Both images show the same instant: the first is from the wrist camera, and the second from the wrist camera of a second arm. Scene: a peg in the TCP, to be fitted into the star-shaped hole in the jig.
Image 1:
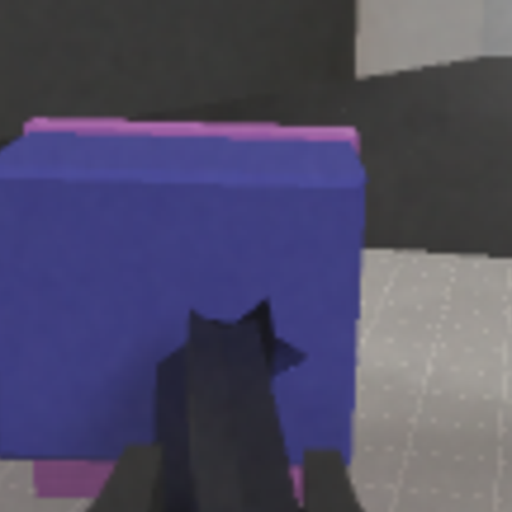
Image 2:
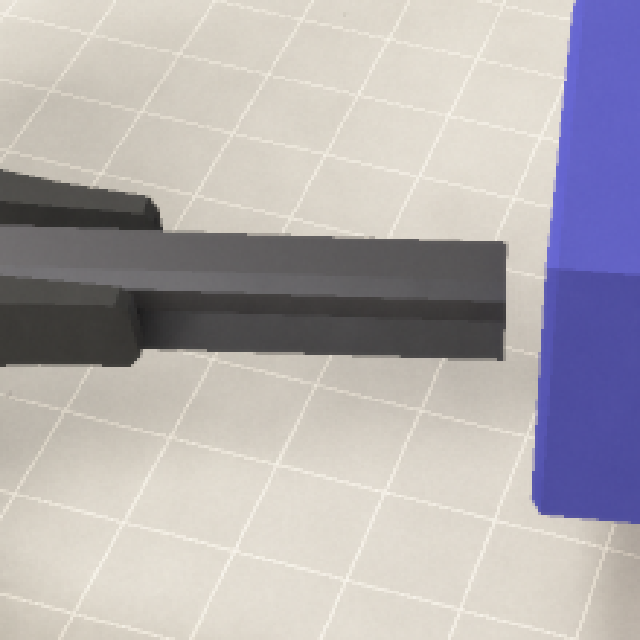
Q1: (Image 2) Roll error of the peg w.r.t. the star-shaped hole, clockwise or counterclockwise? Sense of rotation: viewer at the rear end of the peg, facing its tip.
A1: clockwise
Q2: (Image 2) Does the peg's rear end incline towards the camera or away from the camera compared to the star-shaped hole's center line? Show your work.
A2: Tip at (505, 302)
30 mm back along its center line: (278, 294)
If it were straight, that would be at (281, 281)
The difference has a component of 2.6 px towards the camera
At about 1.45 px/mm, that's 2.6 / 1.45 = 1.8 mm
Its rear end leans asin(1.8 / 30) = 3° that way, so its tip points away from the camera
Answer: towards
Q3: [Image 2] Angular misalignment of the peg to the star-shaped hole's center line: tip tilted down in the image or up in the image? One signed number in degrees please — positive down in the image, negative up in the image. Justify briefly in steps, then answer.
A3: Tip at (505, 302)
30 mm back along its center line: (278, 294)
If it were straight, that would be at (281, 281)
The difference has a component of 13.2 px down in the image
At about 7.87 px/mm, that's 13.2 / 7.87 = 1.7 mm
Its rear end leans asin(1.7 / 30) = 3° that way, so its tip points up in the image
Answer: -3
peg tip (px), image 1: (213, 357)
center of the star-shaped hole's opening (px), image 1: (245, 357)
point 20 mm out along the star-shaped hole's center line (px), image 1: (241, 407)
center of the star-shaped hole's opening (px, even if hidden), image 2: (544, 337)
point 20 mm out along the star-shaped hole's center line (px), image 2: (394, 324)
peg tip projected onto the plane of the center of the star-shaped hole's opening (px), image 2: (547, 305)
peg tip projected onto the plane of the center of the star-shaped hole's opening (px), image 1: (215, 344)
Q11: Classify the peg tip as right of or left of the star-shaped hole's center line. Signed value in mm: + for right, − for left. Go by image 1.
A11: -4.3
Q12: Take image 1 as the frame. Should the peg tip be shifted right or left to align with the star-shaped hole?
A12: right
